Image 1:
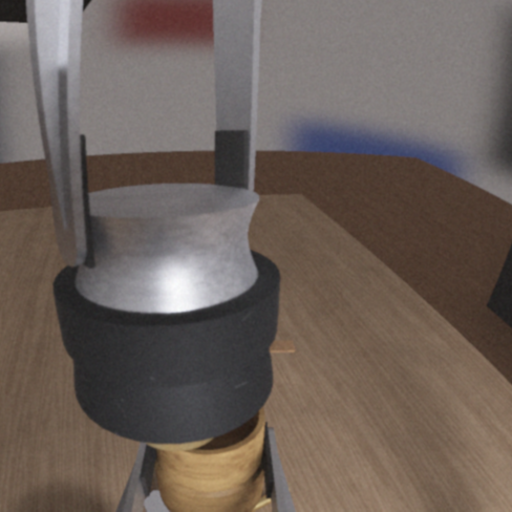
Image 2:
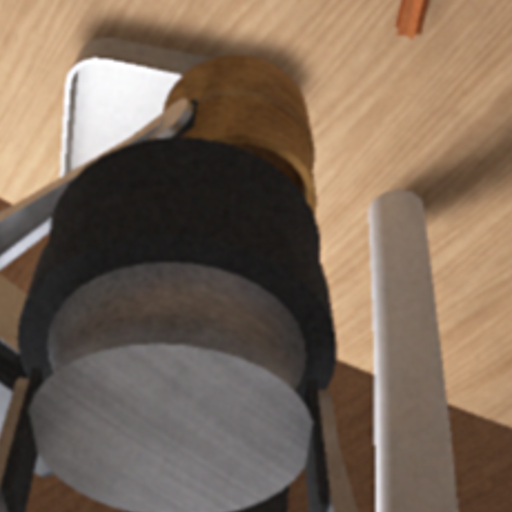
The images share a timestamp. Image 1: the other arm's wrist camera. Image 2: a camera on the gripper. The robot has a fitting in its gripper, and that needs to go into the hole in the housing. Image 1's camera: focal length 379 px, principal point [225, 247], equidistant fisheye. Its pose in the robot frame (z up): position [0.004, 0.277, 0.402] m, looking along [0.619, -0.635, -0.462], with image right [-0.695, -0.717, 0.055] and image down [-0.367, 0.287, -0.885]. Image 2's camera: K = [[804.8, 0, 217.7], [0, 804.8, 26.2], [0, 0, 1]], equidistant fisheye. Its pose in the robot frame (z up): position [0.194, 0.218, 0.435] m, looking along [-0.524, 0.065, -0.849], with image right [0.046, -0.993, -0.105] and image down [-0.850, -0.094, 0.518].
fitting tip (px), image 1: [177, 418]
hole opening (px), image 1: [207, 413]
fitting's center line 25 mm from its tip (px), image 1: [171, 354]
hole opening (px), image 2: [236, 205]
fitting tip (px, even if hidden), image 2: [187, 204]
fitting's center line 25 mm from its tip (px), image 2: [182, 273]
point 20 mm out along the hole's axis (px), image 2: [237, 258]
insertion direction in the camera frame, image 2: [0.01, -0.38, 0.93]
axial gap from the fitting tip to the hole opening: 3.3 mm
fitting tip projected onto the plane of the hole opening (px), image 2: [188, 196]
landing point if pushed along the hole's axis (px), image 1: [178, 425]

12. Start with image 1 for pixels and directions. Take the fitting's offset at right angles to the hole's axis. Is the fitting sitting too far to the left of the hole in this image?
Yes

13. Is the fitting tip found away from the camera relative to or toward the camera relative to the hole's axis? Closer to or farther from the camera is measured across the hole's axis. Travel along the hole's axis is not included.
toward

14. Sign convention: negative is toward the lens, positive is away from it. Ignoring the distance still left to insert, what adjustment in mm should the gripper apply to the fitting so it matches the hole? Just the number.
5.6

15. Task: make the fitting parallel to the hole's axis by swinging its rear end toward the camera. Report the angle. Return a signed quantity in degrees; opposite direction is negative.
0

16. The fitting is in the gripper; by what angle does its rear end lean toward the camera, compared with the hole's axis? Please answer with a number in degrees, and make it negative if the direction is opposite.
0
